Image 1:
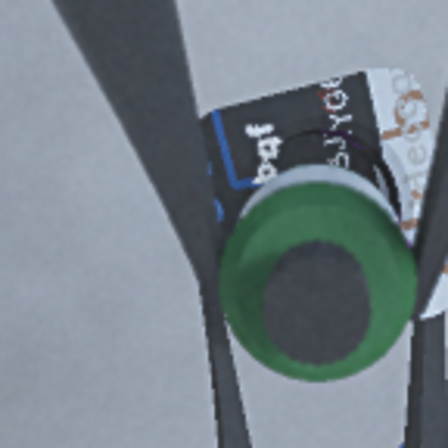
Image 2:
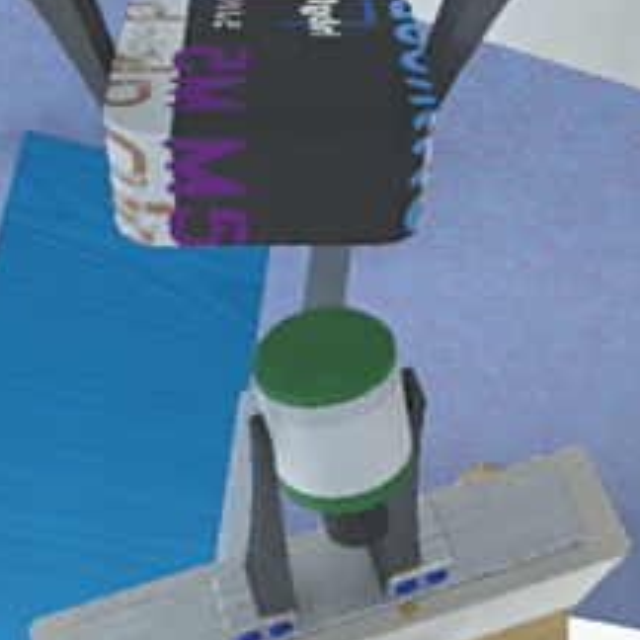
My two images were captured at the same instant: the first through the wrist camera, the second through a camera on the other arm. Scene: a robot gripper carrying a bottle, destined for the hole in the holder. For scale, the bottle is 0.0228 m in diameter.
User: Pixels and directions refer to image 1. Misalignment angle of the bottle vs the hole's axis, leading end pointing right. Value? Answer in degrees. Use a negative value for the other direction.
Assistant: 9
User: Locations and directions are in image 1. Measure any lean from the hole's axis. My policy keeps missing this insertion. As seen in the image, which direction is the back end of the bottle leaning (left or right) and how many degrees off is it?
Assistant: Left, 9 degrees
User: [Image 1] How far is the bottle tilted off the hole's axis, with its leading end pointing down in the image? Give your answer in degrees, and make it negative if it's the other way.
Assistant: -10
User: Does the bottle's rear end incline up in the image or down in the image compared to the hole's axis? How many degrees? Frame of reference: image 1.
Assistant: 10 degrees down
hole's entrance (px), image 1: (326, 210)
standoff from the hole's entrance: 30.1 mm
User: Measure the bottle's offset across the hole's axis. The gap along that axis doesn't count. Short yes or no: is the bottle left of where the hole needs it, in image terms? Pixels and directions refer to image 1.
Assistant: Yes
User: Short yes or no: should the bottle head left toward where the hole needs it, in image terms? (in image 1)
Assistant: No
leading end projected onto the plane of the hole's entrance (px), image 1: (289, 253)
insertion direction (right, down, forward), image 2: [0.00, -0.76, -0.65]
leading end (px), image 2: (319, 340)
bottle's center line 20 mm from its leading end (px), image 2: (340, 438)
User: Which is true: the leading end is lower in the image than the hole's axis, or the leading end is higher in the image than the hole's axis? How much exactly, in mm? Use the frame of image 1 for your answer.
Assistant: 6.9 mm lower
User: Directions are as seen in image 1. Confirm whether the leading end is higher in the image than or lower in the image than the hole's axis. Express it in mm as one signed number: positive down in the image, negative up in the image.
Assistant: 6.9
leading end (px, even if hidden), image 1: (318, 250)
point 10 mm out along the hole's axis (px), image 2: (270, 214)
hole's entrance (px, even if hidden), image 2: (270, 155)
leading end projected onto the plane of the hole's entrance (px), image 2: (326, 175)
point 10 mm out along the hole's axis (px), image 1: (337, 206)
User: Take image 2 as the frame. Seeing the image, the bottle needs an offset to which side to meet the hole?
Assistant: The left
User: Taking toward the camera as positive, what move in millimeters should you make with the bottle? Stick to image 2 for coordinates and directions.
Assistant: -4.8 mm
